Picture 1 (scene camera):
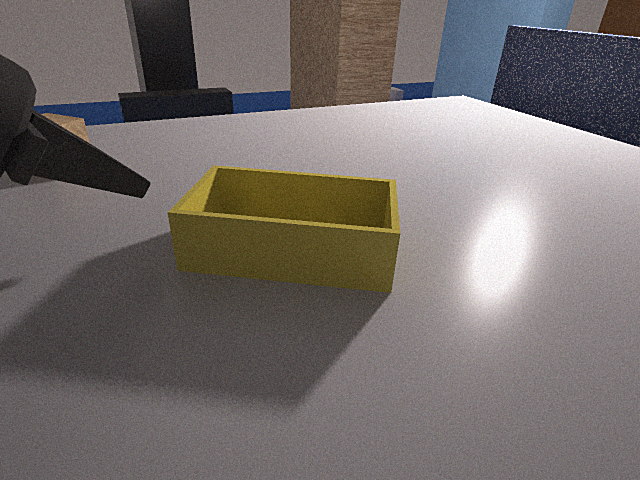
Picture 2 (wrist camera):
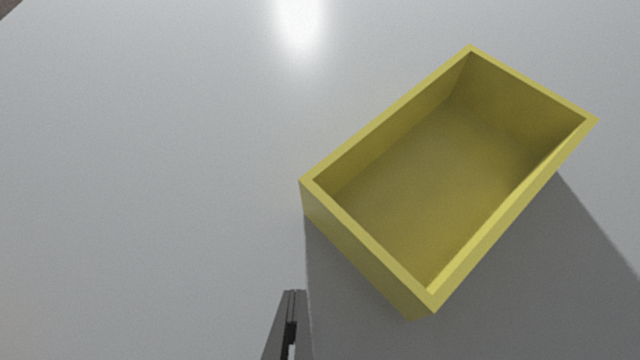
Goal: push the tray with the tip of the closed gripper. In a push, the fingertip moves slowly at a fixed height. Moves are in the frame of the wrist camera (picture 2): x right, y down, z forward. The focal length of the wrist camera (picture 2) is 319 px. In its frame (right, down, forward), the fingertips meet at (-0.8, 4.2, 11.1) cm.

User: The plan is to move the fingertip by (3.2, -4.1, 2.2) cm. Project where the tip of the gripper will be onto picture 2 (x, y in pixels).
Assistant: (376, 180)

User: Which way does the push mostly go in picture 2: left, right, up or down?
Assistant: up

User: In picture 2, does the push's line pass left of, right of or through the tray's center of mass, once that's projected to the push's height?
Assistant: Left of it

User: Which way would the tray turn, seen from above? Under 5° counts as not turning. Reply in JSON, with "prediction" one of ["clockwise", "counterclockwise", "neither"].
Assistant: {"prediction": "clockwise"}
